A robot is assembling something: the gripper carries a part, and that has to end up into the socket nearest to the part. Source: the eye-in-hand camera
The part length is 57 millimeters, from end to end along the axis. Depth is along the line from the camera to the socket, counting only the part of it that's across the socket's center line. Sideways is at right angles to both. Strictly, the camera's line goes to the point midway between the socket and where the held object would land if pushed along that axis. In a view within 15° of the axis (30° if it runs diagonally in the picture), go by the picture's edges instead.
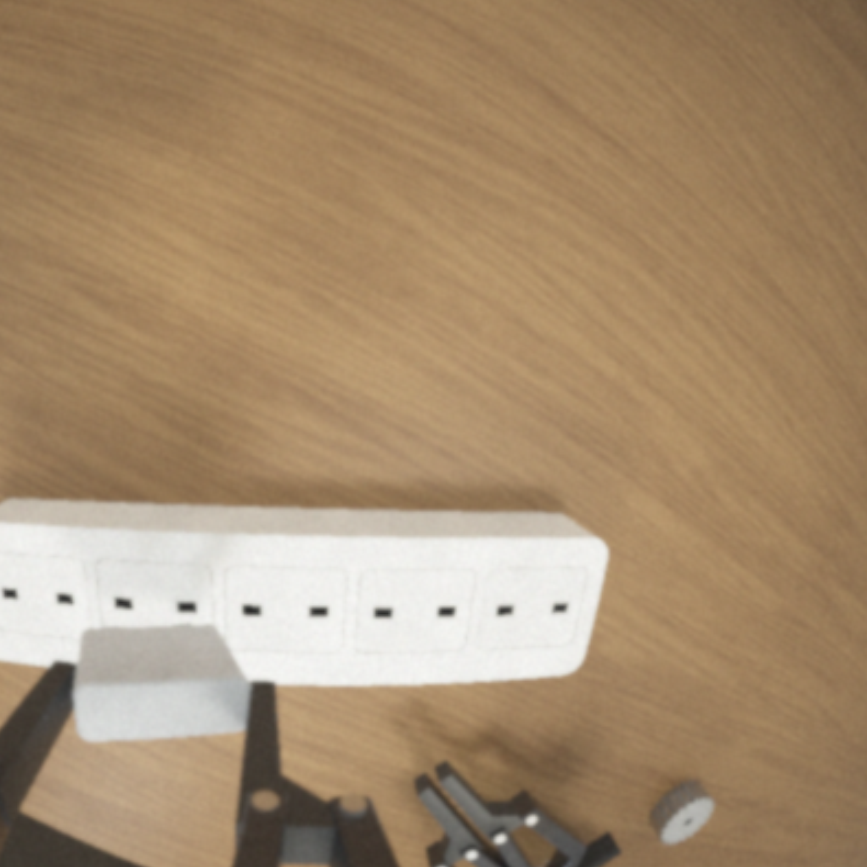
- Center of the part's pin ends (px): (146, 629)
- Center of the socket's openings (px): (154, 605)
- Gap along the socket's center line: 12.6 mm
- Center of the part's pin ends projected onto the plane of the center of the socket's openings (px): (155, 611)

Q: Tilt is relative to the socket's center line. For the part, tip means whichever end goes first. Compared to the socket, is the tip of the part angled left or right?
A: Left.

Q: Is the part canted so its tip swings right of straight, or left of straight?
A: Left

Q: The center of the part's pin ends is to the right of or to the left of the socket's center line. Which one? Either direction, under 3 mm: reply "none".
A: none

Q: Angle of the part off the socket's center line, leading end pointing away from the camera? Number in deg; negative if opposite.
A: 17

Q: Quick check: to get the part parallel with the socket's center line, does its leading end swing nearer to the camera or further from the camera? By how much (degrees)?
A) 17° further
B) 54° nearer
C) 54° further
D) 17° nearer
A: D

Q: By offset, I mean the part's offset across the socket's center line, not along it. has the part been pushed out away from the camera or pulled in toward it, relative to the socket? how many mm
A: pushed out away from the camera, 2.2 mm
